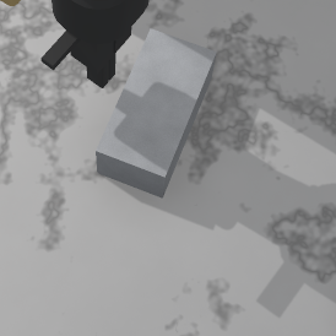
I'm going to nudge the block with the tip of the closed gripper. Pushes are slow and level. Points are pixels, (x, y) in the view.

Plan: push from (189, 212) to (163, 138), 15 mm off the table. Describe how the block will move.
It slides, and turns clockwise by about 15° (seen from above).
